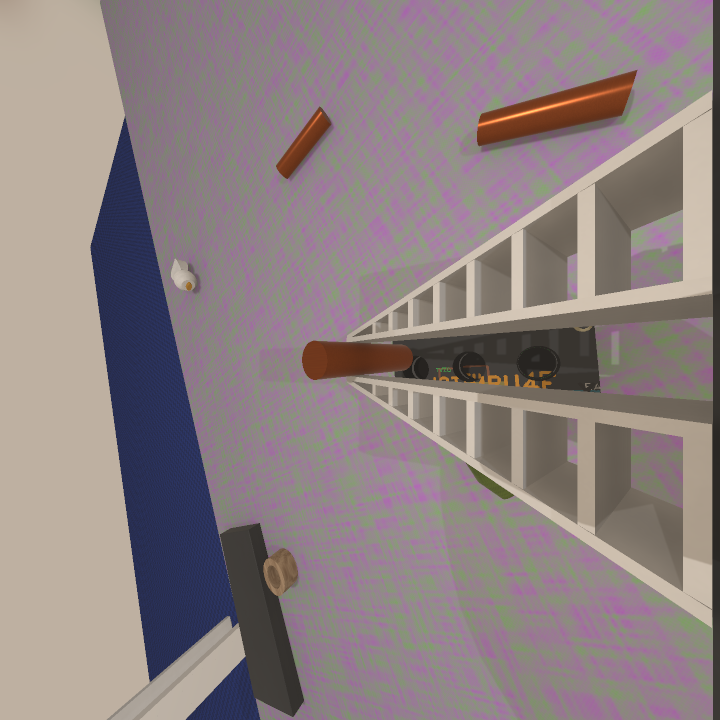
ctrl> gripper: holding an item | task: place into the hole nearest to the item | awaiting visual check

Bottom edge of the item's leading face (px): (401, 370)
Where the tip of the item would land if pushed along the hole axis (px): (410, 357)

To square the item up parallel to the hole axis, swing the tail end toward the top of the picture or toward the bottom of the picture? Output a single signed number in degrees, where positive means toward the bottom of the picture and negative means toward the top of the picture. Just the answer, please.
0
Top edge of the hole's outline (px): (414, 355)

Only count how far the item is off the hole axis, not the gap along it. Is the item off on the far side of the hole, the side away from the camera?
Yes

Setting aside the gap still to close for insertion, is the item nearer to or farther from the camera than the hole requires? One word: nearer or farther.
farther
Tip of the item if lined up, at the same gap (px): (406, 370)
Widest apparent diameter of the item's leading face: 26 px
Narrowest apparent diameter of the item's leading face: 23 px
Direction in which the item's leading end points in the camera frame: [0.66, -0.02, 0.75]
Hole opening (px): (415, 369)
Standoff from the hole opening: 13 mm

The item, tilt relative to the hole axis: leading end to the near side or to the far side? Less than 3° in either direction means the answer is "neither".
Near side

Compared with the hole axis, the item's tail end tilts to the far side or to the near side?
Far side
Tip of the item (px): (401, 357)
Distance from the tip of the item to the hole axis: 8 mm
